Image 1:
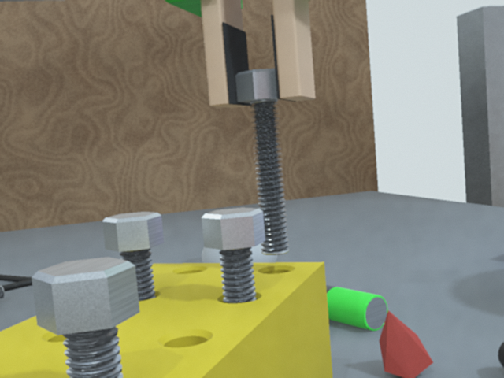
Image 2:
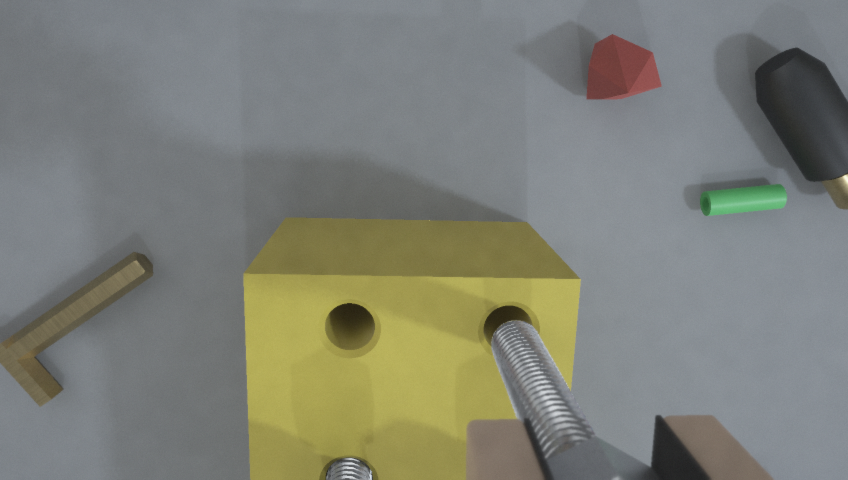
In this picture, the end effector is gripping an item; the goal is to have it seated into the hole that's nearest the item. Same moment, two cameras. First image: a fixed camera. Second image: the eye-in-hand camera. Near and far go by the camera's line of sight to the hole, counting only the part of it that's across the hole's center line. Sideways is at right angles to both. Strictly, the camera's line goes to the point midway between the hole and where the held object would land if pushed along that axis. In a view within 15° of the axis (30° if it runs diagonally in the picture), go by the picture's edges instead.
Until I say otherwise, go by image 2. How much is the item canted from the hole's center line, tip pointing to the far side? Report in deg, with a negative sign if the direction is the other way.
0
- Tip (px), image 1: [275, 252]
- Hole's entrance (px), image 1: [276, 269]
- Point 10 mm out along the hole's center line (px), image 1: [274, 241]
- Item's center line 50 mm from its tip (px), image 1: [264, 107]
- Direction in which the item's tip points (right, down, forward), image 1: [0.08, 0.99, 0.09]
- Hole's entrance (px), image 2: [509, 331]
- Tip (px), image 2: [514, 342]
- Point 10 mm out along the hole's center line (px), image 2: [517, 349]
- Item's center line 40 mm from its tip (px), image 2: [564, 447]
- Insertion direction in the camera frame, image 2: [-0.04, -0.24, 0.97]
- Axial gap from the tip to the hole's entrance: 6 mm
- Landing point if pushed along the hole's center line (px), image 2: [509, 331]
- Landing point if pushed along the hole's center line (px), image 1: [276, 269]

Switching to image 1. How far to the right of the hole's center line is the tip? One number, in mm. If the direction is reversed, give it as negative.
0
